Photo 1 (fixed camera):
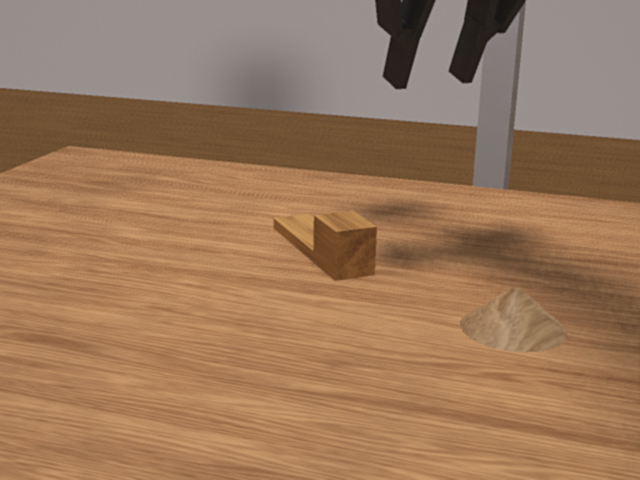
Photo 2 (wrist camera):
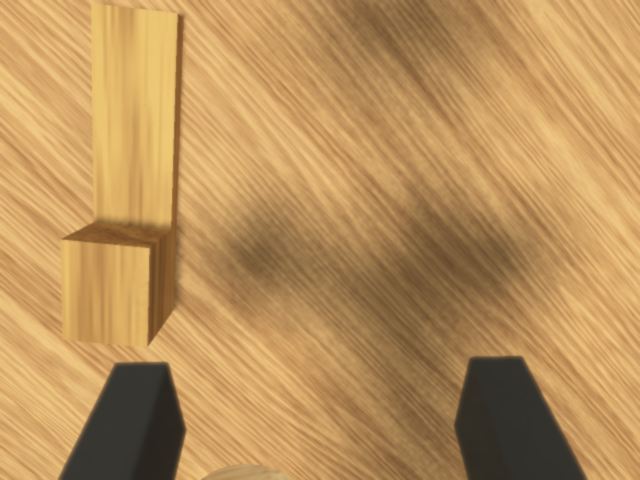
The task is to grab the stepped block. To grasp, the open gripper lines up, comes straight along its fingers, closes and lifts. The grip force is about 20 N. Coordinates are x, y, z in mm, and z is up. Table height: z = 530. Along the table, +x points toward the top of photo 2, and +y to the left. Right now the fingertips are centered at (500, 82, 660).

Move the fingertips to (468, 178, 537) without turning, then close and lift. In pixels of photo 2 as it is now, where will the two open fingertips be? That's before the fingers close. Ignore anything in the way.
(37, 304) and (155, 302)

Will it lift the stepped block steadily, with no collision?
No.

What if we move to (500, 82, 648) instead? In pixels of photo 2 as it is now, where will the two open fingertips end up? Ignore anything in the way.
(193, 365) and (443, 361)

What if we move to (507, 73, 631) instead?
(248, 301) and (468, 298)

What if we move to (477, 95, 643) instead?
(149, 446) and (375, 442)

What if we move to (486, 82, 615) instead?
(225, 351) and (411, 348)

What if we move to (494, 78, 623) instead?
(234, 337) and (434, 334)
